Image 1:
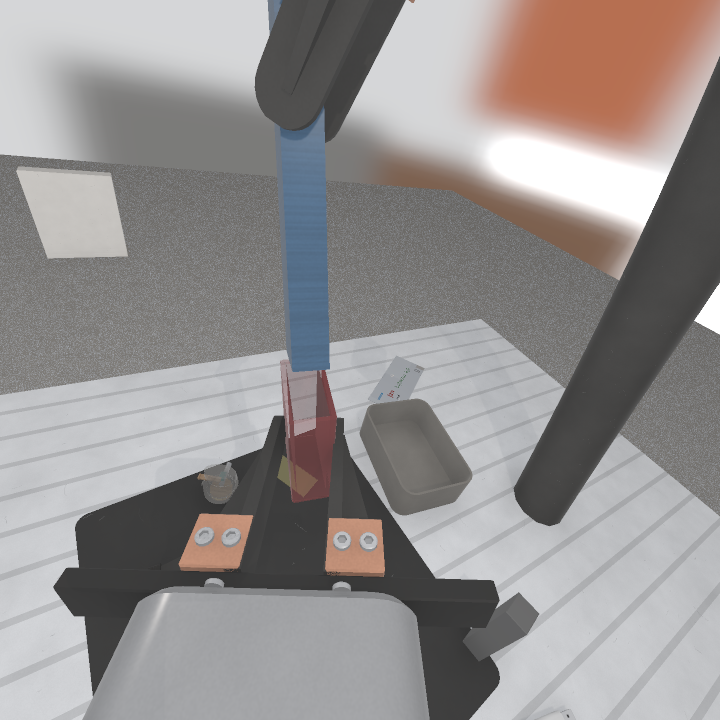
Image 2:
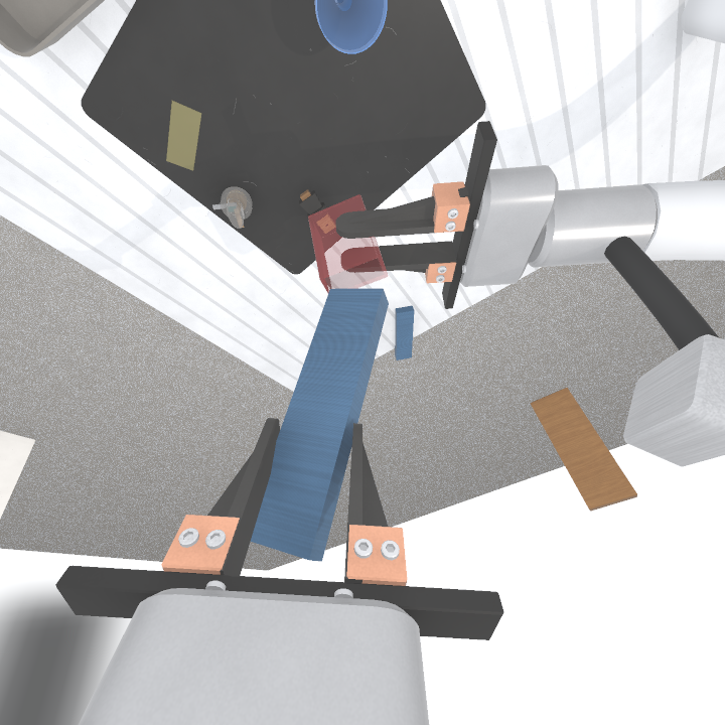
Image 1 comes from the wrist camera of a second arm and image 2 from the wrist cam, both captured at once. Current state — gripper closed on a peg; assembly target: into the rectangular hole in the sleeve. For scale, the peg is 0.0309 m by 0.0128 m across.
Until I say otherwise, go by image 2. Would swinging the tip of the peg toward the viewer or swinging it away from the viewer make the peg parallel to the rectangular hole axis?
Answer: away
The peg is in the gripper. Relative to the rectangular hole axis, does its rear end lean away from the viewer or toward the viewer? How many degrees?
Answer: away, 2°
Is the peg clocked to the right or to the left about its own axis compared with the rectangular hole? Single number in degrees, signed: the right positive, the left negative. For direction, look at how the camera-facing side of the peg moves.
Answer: 0
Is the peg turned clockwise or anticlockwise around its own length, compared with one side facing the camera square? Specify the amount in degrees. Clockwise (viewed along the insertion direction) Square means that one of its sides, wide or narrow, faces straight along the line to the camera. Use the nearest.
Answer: anticlockwise, 28°
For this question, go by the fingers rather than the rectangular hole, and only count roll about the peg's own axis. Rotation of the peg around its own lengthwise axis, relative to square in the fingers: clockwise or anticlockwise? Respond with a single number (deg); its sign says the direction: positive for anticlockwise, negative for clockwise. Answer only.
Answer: 20
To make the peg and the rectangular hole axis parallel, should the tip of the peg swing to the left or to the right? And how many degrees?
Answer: left, 26°
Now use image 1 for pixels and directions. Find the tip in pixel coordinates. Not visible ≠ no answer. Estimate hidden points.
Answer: [306, 359]
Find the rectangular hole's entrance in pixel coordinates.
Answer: [306, 387]
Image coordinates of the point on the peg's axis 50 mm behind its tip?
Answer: [300, 219]
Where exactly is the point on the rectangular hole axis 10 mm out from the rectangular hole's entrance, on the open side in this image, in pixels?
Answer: [306, 369]
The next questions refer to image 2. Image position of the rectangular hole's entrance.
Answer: [354, 277]
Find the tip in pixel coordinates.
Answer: [359, 296]
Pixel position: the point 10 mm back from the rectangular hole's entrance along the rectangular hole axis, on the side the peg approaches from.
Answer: [357, 289]
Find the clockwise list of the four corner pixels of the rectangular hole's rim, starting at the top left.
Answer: [324, 279], [377, 258], [383, 275], [333, 294]
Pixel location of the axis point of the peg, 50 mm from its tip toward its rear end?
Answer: [334, 376]
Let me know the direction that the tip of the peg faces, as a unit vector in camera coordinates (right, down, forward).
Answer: [0.25, -0.87, 0.43]
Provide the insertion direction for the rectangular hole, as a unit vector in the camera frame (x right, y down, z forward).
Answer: [-0.19, -0.82, 0.54]
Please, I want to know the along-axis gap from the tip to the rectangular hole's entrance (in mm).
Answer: 14.9 mm
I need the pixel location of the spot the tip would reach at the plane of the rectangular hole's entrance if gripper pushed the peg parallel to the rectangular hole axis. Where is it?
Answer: [354, 277]
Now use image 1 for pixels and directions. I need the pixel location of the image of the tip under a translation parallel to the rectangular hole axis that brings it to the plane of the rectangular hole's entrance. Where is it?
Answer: [306, 387]
